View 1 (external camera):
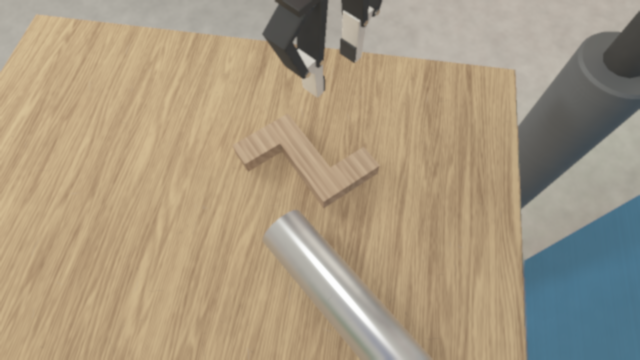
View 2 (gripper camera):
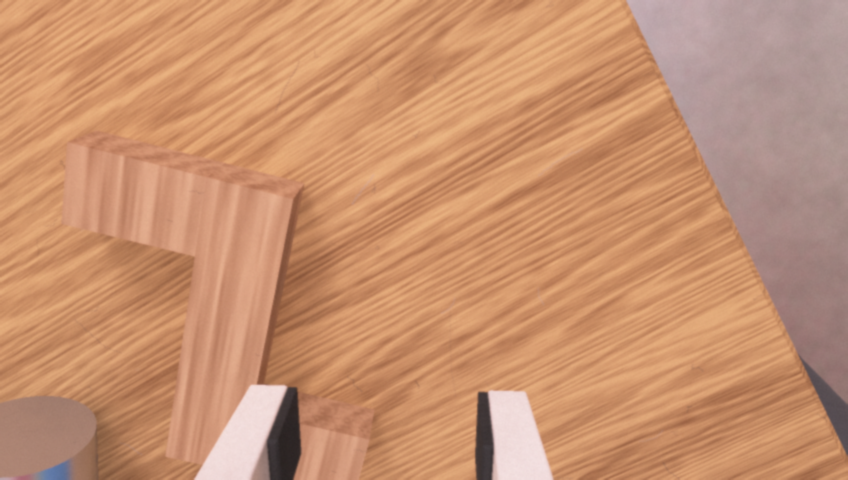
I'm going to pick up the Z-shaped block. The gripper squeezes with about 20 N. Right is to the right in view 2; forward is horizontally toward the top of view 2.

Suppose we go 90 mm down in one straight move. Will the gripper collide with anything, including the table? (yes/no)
yes
